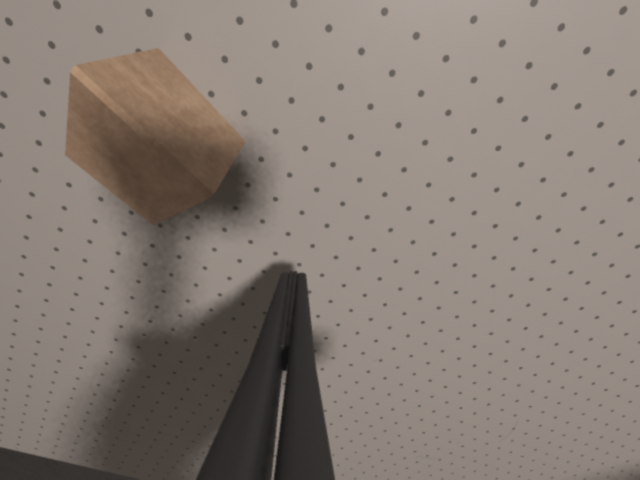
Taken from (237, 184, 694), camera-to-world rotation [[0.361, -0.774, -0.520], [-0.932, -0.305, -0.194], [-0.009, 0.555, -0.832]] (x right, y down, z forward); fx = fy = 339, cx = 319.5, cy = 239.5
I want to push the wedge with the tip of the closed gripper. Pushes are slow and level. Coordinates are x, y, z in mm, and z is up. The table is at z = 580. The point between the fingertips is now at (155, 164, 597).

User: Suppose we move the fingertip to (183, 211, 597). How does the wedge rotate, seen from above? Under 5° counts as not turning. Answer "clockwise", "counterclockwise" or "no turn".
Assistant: no turn

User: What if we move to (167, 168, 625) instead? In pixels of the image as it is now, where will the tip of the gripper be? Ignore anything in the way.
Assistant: (286, 314)

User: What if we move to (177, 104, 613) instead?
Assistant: (478, 319)

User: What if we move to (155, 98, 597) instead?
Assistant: (443, 327)

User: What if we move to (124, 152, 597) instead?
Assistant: (295, 342)
